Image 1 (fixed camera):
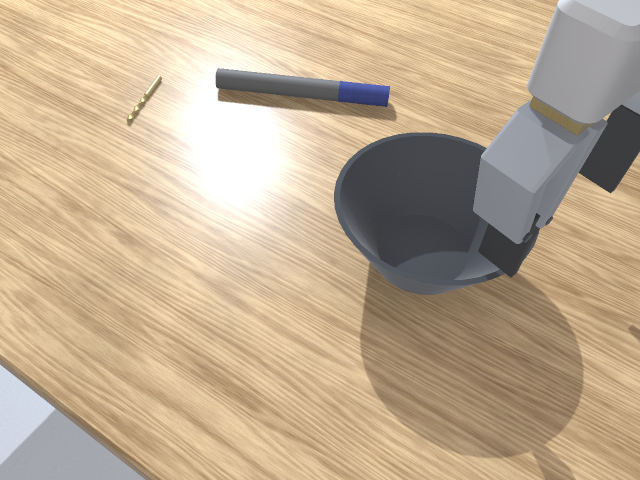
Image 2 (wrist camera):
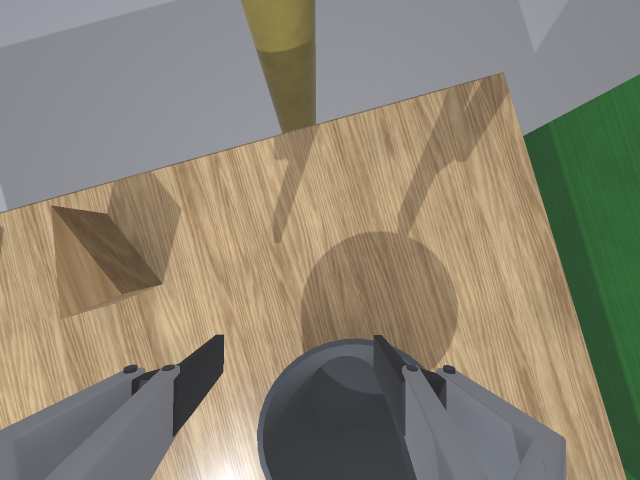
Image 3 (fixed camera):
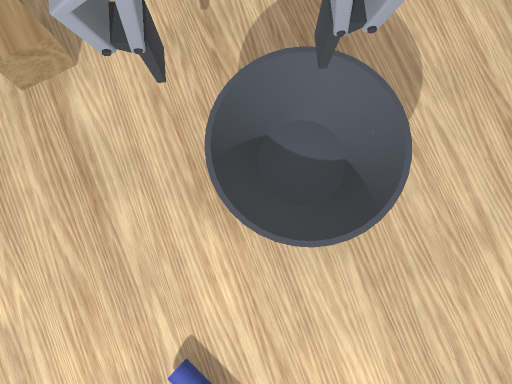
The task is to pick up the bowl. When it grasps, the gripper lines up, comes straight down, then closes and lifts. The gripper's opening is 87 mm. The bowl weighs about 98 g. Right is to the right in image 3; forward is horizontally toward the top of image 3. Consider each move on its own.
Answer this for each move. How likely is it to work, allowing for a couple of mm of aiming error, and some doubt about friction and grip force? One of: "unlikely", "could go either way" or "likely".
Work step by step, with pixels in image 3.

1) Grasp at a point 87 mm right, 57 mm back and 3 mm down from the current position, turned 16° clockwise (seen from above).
Open fingertips: [319, 141] and [474, 170]
Their height above the table: 53 mm
Way in: clear.
Between the pads: nothing. They close 3 mm short of it.
Answer: unlikely

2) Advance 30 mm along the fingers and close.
Open fingertips: [173, 84] and [311, 72]
Their height above the table: 26 mm
Way in: a finger hits the bowl at [322, 48].
Answer: unlikely
